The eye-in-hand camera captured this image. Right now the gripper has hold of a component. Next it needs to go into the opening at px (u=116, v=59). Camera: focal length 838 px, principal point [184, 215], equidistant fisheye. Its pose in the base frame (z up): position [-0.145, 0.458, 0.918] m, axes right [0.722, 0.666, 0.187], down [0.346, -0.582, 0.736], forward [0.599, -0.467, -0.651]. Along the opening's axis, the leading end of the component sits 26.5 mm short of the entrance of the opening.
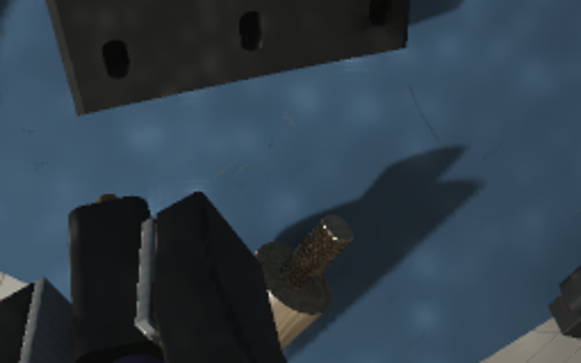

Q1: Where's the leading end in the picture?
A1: [110, 208]
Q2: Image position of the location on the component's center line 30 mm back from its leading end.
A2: [130, 340]
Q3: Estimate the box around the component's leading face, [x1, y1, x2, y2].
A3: [97, 193, 123, 223]
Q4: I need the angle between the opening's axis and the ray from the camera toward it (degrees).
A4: 38 degrees
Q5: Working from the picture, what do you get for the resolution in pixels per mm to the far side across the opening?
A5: 3.8
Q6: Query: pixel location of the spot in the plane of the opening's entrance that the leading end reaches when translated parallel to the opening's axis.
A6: [95, 119]
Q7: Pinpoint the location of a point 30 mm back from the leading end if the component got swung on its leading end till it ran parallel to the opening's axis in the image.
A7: [133, 336]
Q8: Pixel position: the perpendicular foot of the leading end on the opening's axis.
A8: [135, 147]
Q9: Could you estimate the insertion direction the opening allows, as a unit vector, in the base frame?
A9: [0.00, 0.00, -1.00]
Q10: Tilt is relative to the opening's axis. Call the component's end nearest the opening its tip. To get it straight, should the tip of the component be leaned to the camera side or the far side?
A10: Lean it 3° to the far side.
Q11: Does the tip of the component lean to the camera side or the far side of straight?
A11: It leans to the camera side, by 3°.
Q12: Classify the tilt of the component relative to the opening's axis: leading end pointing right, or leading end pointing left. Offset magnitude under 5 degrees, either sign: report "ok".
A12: ok
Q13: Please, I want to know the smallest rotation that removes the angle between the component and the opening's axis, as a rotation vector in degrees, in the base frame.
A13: [-3, -1, 0]
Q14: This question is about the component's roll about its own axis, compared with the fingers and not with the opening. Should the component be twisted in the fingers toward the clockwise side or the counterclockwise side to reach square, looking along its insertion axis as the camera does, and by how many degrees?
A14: the counterclockwise side, 26 degrees
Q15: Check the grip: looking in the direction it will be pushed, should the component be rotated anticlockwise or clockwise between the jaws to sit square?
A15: It should be rotated anticlockwise between the jaws.
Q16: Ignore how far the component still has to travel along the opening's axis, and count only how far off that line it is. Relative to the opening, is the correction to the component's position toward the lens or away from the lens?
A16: Toward the lens
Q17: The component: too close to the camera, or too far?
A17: Too far
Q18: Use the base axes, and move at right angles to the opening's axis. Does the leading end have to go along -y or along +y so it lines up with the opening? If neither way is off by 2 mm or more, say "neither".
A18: +y
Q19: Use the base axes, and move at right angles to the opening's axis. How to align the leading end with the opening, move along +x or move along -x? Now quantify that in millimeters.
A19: -x, 6.4 mm
